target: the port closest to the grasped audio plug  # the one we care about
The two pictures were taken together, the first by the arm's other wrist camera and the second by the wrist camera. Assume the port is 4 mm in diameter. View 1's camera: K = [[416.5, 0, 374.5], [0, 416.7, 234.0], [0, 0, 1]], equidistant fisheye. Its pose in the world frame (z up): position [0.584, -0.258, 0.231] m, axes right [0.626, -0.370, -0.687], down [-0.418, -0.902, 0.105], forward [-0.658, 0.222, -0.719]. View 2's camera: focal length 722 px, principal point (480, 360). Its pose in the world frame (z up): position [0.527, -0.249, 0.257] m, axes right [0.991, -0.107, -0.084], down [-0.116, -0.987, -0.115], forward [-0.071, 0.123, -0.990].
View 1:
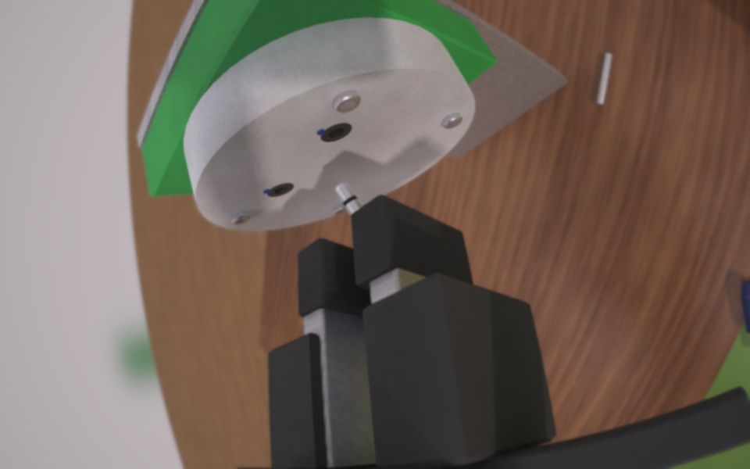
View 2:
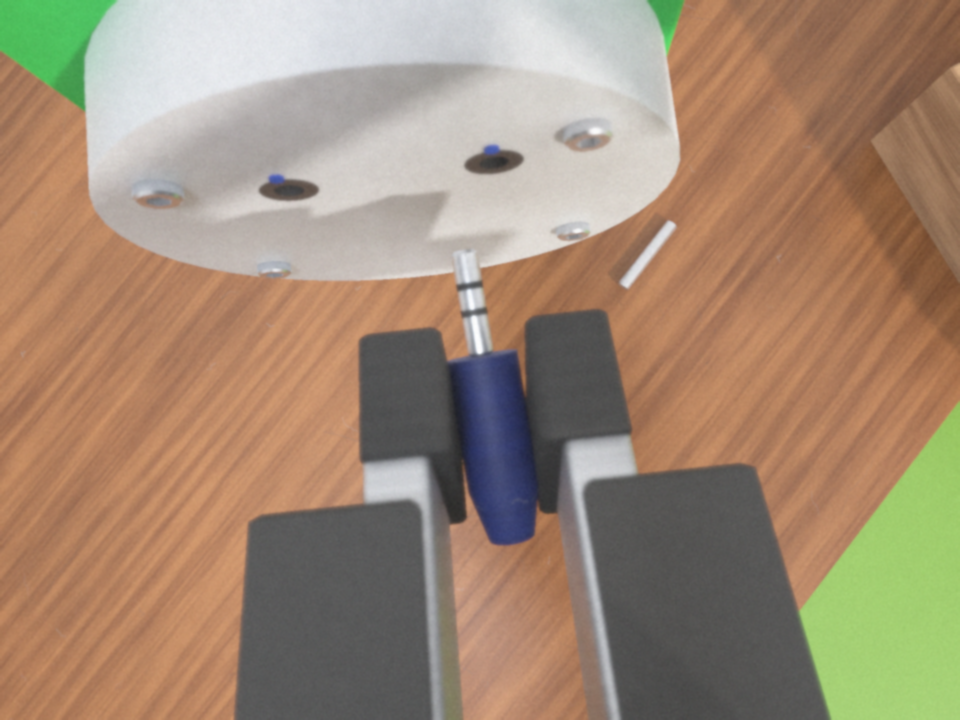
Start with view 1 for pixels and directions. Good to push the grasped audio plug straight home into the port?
Not yet. Tilt the grasped audio plug's back end 10° left and 7° towards the camera, pivoting on its leading end. Move the grasped audio plug 0.4 cm right and 0.4 cm towards the camera. Then guide it straight in.
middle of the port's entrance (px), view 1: (336, 132)
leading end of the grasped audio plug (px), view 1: (340, 184)
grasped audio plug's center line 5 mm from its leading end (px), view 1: (350, 202)
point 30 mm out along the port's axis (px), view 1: (383, 247)
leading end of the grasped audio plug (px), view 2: (463, 250)
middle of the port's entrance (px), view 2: (494, 162)
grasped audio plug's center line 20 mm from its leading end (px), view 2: (488, 400)
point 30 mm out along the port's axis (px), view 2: (519, 386)
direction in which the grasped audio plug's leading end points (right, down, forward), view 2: [-0.17, -0.98, -0.08]
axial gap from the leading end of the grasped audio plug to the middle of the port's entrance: 1.1 cm
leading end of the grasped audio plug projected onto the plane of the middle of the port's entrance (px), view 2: (454, 167)
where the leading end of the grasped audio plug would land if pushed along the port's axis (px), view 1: (324, 144)
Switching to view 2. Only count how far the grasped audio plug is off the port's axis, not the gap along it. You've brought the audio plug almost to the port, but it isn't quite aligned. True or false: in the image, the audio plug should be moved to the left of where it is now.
False
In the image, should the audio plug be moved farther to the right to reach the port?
Yes
